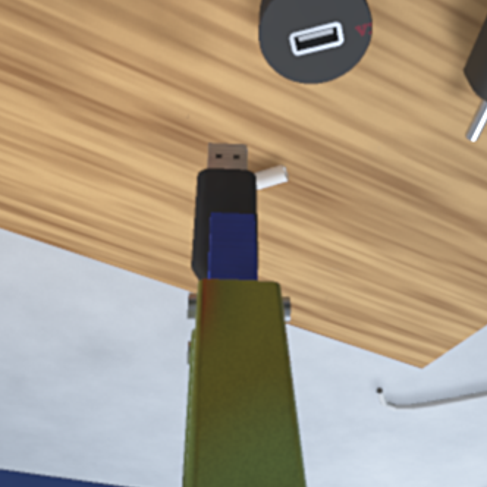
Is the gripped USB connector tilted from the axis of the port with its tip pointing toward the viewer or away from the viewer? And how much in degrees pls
Toward, 8.2°

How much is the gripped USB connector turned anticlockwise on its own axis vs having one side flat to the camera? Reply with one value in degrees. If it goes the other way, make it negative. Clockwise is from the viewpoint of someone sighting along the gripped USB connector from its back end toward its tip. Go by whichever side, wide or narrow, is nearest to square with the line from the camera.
-1.9

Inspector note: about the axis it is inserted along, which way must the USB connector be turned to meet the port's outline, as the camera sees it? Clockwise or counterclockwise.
counterclockwise

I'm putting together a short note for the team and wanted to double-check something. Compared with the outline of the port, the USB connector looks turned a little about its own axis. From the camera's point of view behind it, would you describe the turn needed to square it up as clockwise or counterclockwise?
Counterclockwise

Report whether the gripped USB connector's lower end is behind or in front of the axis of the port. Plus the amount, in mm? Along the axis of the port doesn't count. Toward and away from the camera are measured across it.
Behind, 29.5 mm

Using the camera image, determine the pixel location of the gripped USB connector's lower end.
[227, 148]

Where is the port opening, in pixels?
[316, 39]

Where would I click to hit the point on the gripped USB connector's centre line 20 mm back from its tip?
[226, 198]

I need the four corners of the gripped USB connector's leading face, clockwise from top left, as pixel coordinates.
[208, 141], [247, 143], [246, 153], [207, 152]

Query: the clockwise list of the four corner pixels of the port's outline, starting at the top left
[293, 36], [336, 25], [339, 41], [296, 51]

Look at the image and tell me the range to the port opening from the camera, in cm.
15.9 cm

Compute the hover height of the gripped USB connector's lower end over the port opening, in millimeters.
11.7 mm

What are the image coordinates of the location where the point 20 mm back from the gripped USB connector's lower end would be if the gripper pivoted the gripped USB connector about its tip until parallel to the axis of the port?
[223, 191]

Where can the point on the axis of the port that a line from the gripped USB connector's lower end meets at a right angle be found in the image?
[319, 59]
